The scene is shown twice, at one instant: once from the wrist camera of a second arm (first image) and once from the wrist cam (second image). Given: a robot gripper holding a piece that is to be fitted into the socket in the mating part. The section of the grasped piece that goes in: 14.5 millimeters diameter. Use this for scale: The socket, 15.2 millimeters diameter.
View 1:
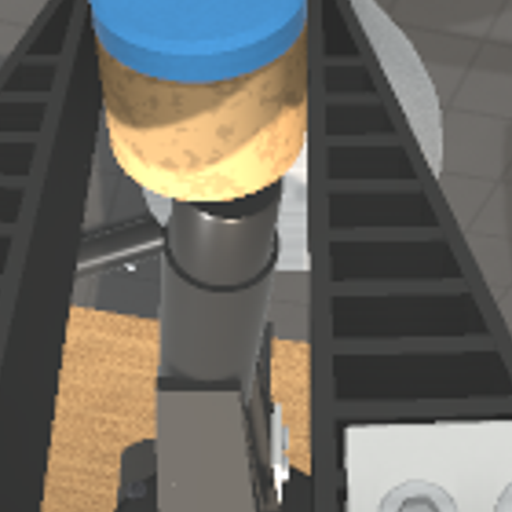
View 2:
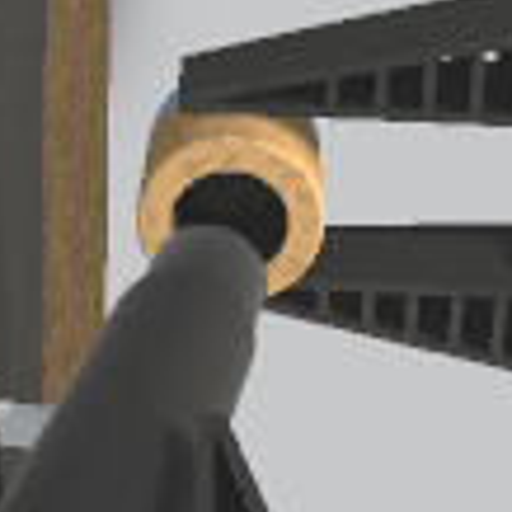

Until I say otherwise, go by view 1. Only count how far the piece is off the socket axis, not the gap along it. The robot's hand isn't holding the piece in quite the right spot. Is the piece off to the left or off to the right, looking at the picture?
It's off to the right.
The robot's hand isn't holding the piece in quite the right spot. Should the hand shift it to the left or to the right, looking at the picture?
It should shift it to the left.
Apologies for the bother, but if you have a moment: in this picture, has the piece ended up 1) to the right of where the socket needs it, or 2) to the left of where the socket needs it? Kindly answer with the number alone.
1
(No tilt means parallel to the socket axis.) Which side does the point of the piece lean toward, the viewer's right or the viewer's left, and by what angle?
The viewer's right, 6°
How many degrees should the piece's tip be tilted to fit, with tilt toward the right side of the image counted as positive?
-6°
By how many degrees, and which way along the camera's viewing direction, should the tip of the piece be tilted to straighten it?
9° away from the camera
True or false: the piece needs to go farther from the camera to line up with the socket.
False
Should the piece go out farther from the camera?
No
